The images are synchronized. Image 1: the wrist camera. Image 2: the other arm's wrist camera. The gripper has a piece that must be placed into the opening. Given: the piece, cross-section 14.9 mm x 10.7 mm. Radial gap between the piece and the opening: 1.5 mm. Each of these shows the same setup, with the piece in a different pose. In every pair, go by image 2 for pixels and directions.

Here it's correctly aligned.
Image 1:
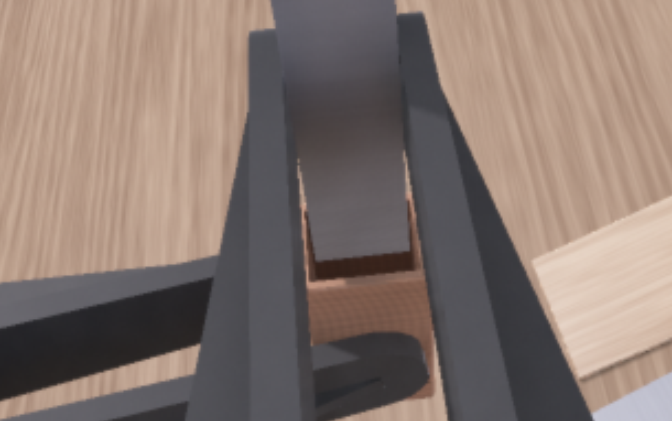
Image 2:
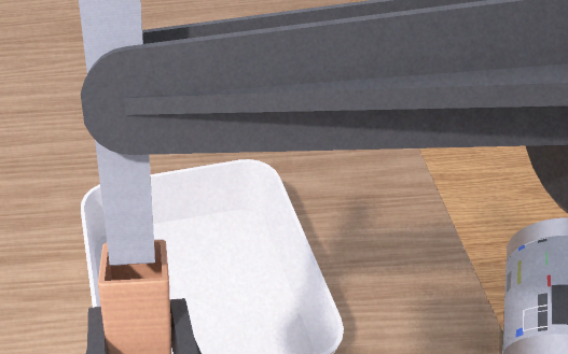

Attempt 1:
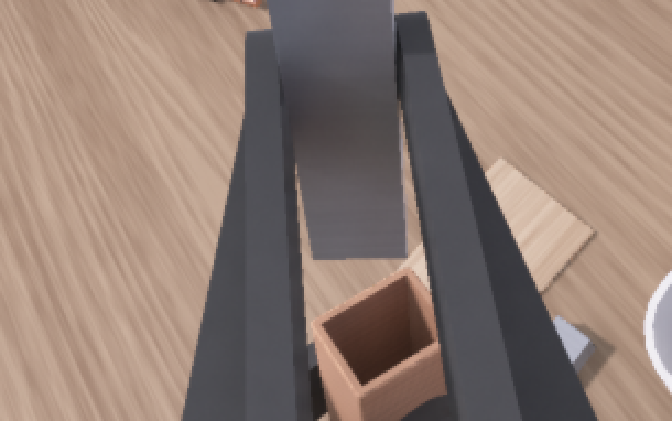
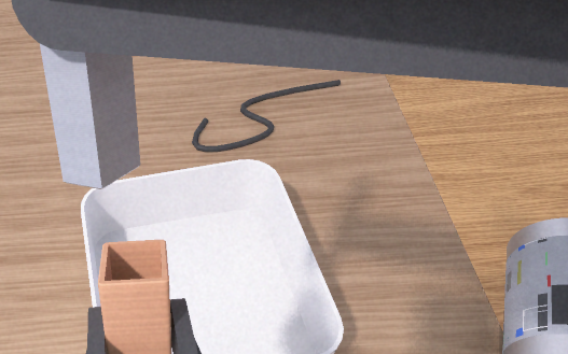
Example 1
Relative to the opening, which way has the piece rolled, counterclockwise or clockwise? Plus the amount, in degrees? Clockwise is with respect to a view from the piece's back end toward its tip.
Clockwise, 33°

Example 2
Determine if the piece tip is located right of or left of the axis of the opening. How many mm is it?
Left, 5 mm

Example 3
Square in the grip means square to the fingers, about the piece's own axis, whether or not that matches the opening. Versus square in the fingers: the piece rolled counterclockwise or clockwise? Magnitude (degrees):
Clockwise, 7°

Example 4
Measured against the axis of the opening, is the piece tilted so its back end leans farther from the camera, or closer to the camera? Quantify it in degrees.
0°
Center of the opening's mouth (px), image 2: [133, 260]
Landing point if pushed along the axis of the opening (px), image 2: [112, 261]

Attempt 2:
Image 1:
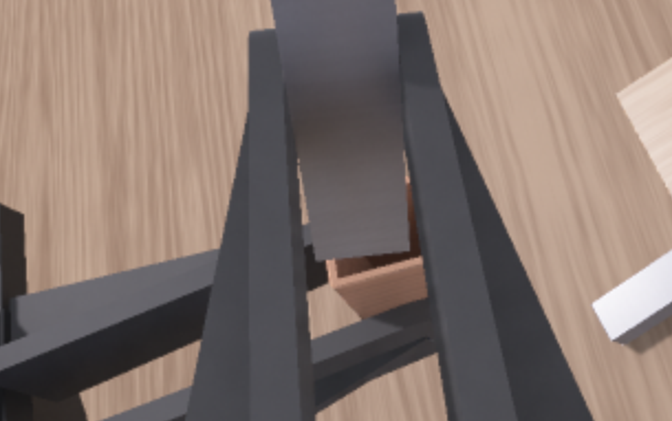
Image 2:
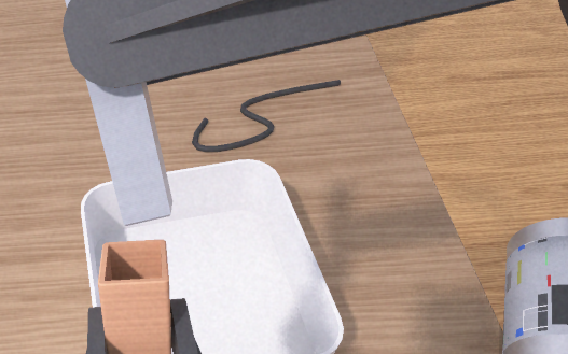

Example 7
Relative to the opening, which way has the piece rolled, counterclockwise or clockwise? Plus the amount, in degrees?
Clockwise, 3°

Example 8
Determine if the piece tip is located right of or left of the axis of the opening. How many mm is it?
Right, 5 mm

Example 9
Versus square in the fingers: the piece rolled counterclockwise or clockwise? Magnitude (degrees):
0°

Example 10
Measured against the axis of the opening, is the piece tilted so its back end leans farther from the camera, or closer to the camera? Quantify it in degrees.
Farther, 14°
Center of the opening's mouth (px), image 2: [133, 260]
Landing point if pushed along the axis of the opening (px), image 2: [152, 261]

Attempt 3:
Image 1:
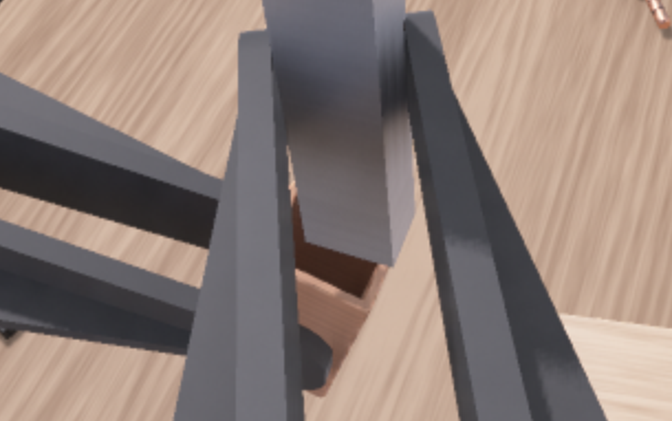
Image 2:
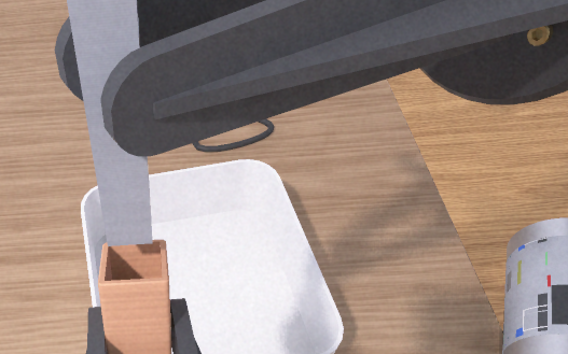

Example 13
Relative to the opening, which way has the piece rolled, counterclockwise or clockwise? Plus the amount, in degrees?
0°

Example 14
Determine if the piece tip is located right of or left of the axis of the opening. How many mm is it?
0 mm

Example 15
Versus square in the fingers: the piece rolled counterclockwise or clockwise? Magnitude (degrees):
Clockwise, 26°

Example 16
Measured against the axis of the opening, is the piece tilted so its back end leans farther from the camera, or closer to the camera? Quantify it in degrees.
Closer, 17°
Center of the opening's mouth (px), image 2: [133, 260]
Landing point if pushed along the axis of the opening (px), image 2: [132, 252]
